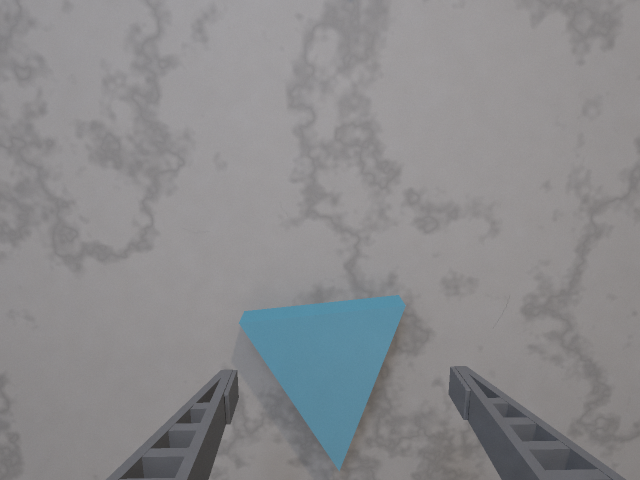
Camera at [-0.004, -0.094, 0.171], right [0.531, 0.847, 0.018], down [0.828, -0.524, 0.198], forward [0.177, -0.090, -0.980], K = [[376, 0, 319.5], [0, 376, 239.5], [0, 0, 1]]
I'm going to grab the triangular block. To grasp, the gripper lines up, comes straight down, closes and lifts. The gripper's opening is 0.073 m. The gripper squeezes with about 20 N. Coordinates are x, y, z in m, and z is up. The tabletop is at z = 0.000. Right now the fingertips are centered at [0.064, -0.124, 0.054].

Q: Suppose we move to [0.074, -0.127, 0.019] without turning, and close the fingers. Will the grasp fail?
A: Yes.
